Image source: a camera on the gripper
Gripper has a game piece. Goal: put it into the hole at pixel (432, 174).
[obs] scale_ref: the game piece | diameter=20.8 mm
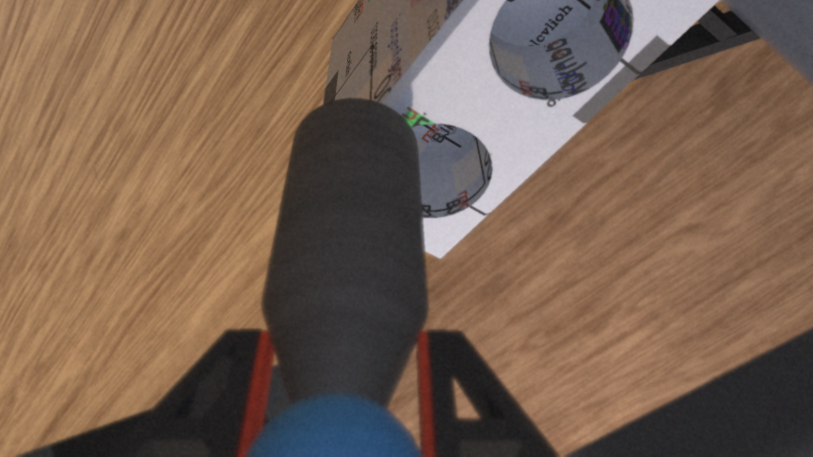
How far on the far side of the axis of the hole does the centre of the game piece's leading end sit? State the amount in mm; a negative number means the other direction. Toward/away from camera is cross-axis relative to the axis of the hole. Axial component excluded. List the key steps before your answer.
Leading end at x=355, y=151, hole at x=432, y=174
Gap along the axis ≈ 4.9 mm
Pushed straight in, it lands at x=356, y=134
Its miss has a component of 41.2 px toward the camera
Scale that way ≈ 4.58 px/mm
Offset = 41.2 / 4.58 = 9.0 mm
=> -9.0
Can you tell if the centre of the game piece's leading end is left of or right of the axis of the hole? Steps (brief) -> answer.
Leading end at x=355, y=151, hole at x=432, y=174
Gap along the axis ≈ 4.9 mm
Pushed straight in, it lands at x=356, y=134
Its miss has a component of 74.8 px left
Scale that way ≈ 5.64 px/mm
Offset = 74.8 / 5.64 = 13.3 mm
=> Left
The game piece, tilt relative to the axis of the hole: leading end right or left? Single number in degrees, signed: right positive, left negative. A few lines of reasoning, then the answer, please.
Leading end at x=355, y=151
50 mm back along its center line: x=337, y=429
If it were straight, that would be at x=337, y=429
The difference has a component of 0.0 px right
At about 9.47 px/mm, that's 0.0 / 9.47 = 0.0 mm
Its rear end leans asin(0.0 / 50) = 0° that way
=> 0
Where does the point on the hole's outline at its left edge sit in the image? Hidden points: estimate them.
x=372, y=175
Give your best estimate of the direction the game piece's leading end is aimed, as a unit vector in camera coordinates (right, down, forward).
[-0.01, -0.67, 0.74]
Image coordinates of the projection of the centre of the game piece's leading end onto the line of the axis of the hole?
x=434, y=191
